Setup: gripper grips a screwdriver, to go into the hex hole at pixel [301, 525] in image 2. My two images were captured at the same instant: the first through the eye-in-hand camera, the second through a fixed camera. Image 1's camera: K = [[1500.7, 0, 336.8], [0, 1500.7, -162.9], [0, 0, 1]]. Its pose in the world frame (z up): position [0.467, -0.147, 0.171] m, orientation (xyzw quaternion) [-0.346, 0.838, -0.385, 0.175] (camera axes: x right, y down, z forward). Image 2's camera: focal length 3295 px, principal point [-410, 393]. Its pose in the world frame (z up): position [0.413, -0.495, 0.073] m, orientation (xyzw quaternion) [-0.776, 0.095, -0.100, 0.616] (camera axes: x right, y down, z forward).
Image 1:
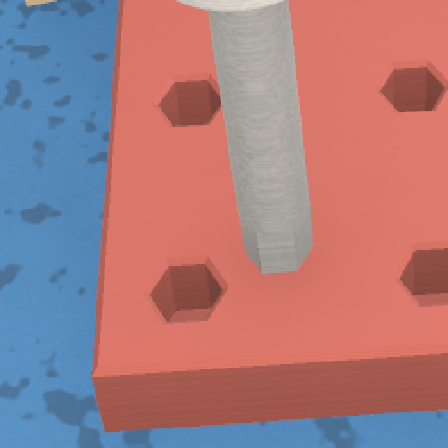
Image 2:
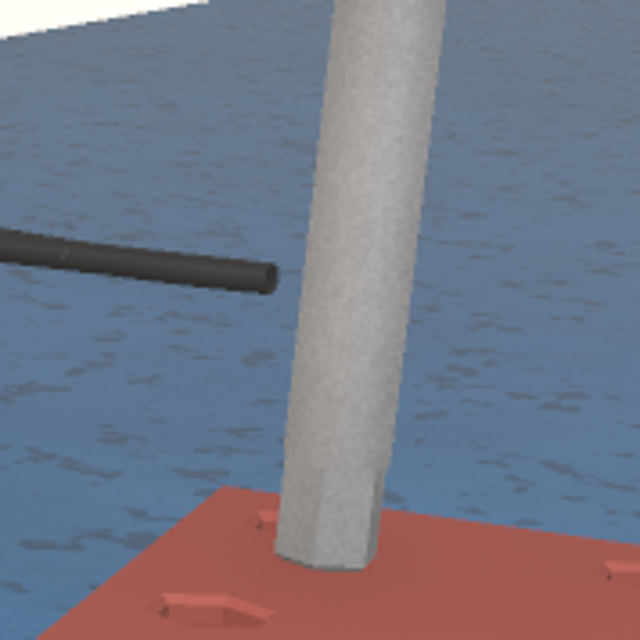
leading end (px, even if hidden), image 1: [279, 249]
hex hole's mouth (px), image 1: [185, 289]
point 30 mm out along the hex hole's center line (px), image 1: [163, 152]
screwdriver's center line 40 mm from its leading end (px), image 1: [254, 55]
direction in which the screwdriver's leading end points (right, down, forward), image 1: [0.05, 0.78, 0.63]
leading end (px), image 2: [324, 561]
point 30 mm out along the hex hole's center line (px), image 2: [328, 226]
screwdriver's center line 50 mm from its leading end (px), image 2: [386, 34]
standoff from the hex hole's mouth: 0 mm
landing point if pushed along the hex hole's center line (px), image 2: [324, 563]
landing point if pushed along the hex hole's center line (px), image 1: [279, 250]
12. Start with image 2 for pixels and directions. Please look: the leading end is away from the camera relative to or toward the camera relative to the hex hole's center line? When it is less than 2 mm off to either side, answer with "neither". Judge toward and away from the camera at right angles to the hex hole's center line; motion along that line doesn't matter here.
toward
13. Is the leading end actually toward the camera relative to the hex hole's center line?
yes
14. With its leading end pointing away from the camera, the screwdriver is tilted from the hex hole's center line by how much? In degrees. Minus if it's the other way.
-1
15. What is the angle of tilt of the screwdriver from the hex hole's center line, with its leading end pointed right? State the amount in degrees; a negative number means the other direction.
-1
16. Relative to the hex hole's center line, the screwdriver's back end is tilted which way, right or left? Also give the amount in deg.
right, 1°
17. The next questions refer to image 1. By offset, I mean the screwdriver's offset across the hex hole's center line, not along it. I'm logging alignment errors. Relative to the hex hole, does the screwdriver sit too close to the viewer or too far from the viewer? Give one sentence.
It sits too far from the viewer.
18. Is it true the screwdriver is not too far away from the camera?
No
